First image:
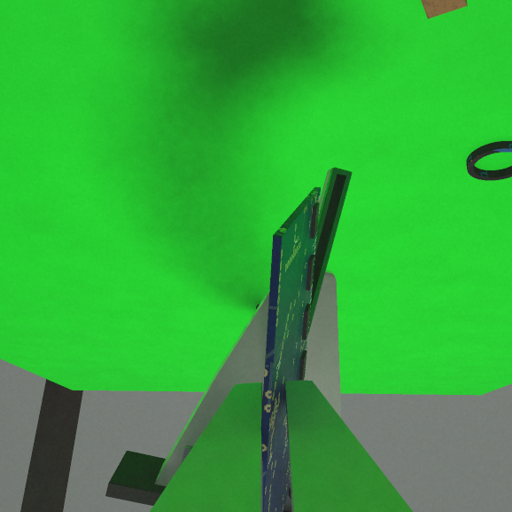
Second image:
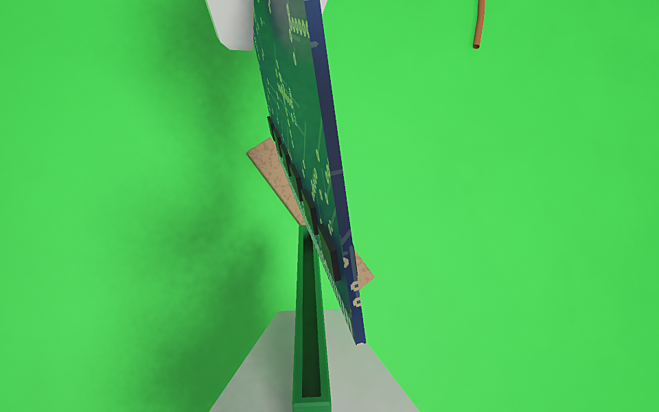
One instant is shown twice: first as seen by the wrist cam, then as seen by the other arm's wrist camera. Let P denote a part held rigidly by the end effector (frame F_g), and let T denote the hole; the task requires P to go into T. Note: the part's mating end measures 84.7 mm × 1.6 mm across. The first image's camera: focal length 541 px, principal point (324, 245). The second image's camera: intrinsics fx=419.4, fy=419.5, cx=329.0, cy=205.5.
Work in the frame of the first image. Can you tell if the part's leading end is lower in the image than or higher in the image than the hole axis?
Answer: Lower
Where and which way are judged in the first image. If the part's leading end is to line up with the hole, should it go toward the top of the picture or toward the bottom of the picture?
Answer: Up
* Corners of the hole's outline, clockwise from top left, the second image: (303, 226), (311, 226), (321, 394), (301, 395)
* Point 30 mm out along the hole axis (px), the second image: (306, 166)
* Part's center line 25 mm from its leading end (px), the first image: (292, 367)
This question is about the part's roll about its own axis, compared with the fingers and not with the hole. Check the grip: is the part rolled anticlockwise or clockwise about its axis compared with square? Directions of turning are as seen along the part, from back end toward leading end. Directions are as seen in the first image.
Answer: Clockwise
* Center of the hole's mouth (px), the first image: (307, 301)
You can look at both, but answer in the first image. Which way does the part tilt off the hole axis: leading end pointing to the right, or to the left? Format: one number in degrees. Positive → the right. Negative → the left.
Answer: 11
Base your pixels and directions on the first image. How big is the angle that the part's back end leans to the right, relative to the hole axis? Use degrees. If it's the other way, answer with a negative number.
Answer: -11
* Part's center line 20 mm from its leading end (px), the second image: (291, 139)
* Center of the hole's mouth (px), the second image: (308, 279)
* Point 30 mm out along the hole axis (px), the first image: (313, 323)
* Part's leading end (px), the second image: (306, 218)
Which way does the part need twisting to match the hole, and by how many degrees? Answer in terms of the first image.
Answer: Clockwise, 10°
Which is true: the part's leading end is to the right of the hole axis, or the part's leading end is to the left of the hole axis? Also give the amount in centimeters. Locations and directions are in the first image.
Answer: 0.1 cm left
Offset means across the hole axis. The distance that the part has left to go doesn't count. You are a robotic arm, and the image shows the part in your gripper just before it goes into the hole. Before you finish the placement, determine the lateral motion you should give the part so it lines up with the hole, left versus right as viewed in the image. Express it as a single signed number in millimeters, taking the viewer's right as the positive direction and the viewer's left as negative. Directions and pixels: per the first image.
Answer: +1 mm
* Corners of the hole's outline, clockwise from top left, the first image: (336, 174), (346, 177), (279, 423), (270, 421)
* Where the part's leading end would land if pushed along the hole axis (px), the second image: (308, 287)
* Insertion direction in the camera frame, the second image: [0.01, 0.96, 0.28]
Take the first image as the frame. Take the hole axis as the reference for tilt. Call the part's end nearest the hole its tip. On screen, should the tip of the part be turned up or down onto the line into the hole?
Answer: down
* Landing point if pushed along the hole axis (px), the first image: (303, 314)
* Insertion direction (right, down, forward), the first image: [-0.08, -0.10, 0.99]
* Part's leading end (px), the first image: (306, 328)
